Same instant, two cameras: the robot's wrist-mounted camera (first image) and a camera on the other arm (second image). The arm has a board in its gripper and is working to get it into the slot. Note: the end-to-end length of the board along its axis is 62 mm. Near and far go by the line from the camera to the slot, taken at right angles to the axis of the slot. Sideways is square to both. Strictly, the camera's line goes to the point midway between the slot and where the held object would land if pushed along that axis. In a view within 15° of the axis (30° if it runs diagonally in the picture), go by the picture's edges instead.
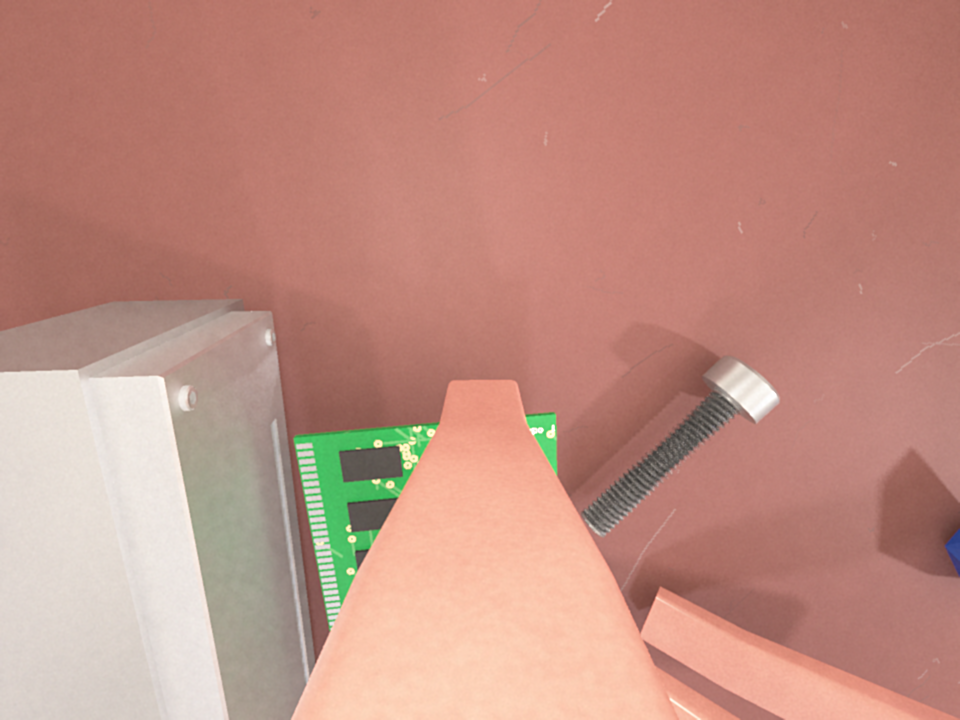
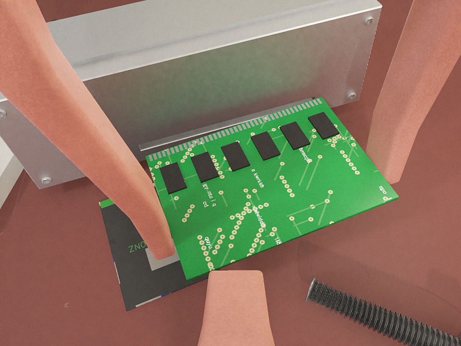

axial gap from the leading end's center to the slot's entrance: 9.0 mm

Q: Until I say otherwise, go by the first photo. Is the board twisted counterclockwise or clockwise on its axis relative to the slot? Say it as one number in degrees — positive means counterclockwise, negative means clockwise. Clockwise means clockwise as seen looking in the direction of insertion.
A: 1

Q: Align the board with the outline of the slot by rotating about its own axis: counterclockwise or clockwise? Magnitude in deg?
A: clockwise, 1°
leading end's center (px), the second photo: (236, 126)
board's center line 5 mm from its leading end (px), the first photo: (341, 585)
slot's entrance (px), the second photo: (230, 123)
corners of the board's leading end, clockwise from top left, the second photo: (149, 154), (317, 98), (317, 100), (150, 156)

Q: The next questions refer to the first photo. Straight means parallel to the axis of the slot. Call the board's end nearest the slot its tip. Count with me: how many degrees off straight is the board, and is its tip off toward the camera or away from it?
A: 2 degrees, away from the camera.

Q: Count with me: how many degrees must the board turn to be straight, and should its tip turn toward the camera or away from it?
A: 2 degrees, toward the camera.
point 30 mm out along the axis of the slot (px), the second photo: (251, 169)
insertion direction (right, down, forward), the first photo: [-1.00, 0.03, -0.08]
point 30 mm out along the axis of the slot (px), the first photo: (405, 567)
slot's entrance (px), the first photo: (293, 574)
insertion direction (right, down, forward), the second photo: [-0.31, -0.75, 0.59]
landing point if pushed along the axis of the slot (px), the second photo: (230, 113)

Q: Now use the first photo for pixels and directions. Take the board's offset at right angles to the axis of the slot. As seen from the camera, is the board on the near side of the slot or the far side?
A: near

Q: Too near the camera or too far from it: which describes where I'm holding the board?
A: Too near the camera.
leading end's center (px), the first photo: (322, 587)
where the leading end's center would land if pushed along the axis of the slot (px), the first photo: (286, 589)
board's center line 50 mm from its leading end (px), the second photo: (283, 212)
